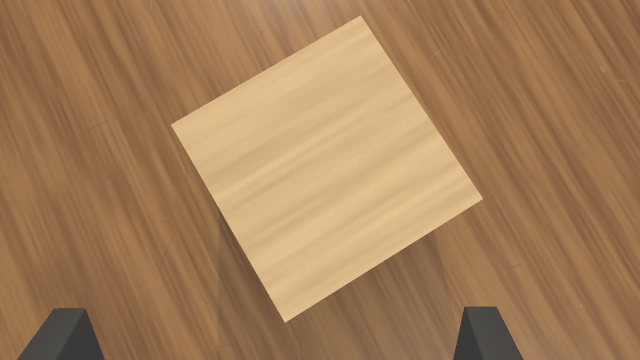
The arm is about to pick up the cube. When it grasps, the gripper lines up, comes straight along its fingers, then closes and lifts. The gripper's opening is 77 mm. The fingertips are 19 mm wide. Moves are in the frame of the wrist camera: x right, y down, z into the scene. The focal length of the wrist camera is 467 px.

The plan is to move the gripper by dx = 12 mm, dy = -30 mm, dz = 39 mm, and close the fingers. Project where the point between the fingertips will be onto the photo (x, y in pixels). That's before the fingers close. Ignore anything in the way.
[328, 195]

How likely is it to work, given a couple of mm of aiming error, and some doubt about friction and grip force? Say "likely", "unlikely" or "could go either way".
unlikely

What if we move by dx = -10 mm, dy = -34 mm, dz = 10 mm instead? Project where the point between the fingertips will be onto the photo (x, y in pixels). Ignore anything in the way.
[239, 180]

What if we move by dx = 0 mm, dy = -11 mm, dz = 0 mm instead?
[277, 287]
